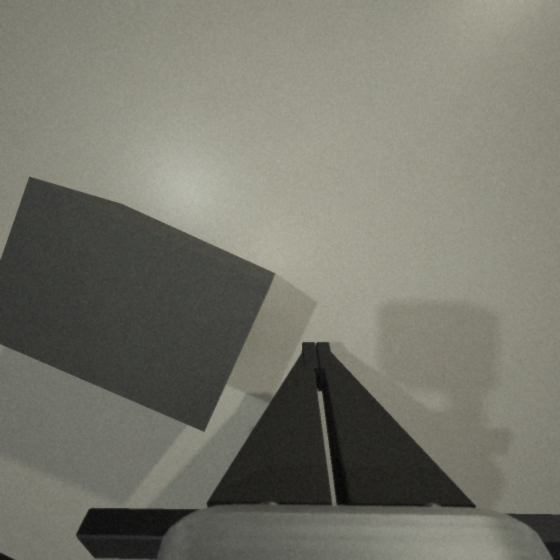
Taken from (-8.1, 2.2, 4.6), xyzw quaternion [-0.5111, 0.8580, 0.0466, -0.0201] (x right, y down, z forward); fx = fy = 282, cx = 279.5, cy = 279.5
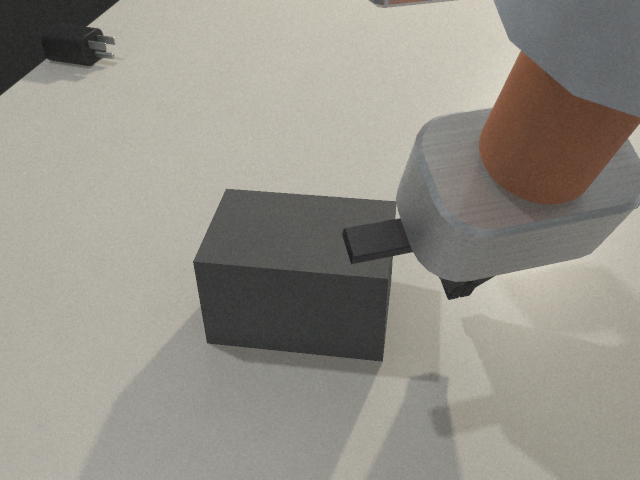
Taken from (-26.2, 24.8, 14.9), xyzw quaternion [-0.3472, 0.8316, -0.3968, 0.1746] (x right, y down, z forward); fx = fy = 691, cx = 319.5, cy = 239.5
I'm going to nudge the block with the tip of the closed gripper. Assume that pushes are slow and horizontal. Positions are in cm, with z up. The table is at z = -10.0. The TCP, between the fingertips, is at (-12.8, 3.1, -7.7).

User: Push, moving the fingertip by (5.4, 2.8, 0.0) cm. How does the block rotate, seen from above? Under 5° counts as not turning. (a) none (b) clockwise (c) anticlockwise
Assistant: c

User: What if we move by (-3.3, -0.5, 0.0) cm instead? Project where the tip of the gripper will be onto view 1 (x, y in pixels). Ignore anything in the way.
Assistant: (357, 410)

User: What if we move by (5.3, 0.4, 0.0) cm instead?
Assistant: (250, 253)
